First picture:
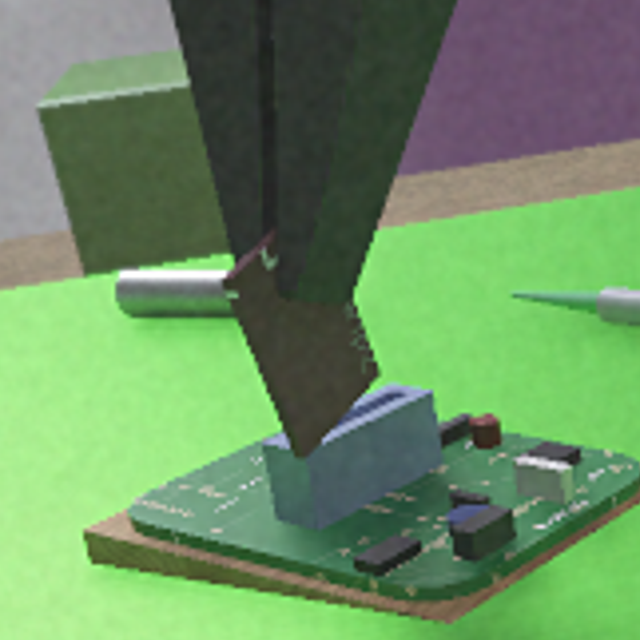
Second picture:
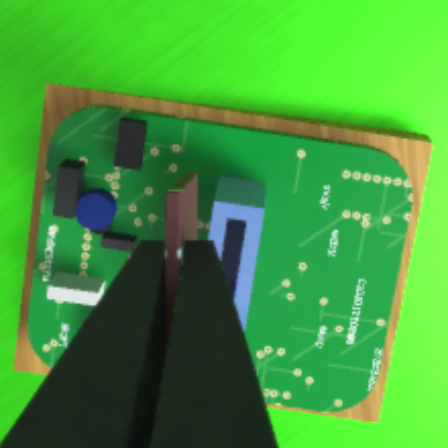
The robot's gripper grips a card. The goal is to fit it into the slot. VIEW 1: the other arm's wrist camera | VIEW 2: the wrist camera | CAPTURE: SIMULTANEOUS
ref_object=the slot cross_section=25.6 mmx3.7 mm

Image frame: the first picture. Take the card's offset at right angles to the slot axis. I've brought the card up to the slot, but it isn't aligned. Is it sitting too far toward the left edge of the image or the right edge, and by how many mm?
The left edge, 2 mm
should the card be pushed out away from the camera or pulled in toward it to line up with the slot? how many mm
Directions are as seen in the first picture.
pushed out away from the camera, 12 mm
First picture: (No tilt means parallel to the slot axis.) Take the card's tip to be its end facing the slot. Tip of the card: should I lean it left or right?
Left.
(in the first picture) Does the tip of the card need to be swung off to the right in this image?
No.
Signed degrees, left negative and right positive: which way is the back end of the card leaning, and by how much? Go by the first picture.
-10.2°
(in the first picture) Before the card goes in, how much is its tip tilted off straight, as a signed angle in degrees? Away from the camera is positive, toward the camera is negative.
+10.5°
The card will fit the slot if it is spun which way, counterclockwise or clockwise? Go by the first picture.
clockwise
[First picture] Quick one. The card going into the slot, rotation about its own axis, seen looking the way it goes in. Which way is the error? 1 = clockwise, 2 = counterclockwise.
2
